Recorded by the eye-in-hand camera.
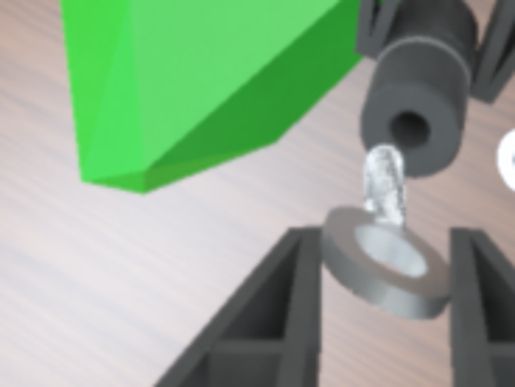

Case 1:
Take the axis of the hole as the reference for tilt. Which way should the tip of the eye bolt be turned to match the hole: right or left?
Right
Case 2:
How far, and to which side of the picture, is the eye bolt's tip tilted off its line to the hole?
6° to the left
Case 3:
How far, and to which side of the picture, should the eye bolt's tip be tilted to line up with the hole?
6° to the right
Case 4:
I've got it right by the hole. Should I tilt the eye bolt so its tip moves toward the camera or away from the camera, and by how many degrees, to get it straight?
Tip toward the camera, 10°
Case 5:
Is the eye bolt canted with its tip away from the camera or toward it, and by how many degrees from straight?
Tip away from the camera, 10°
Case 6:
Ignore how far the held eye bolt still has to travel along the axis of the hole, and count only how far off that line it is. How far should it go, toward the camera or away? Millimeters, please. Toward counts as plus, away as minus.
-2.9 mm
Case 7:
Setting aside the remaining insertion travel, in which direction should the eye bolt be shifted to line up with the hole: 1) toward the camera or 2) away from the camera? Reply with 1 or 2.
2
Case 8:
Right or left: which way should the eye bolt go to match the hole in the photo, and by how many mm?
Right, 1.8 mm
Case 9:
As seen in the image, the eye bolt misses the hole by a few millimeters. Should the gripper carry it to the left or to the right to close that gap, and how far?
To the right, 1.8 mm
